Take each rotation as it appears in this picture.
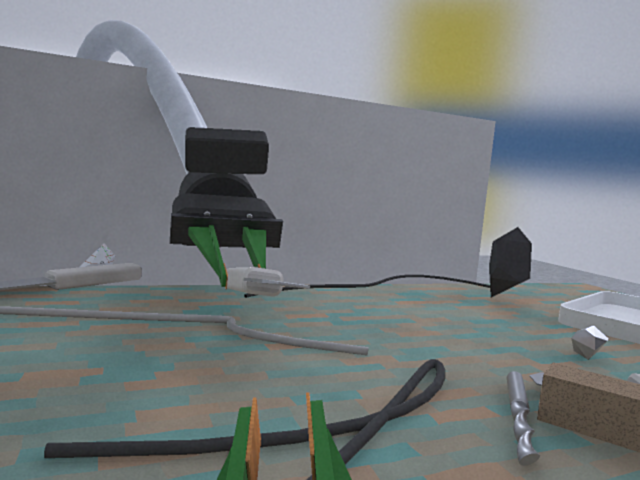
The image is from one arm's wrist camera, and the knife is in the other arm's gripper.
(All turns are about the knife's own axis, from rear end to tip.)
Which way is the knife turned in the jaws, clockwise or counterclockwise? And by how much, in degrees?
Clockwise, 7°
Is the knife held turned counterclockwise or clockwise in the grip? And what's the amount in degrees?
Clockwise, 7°
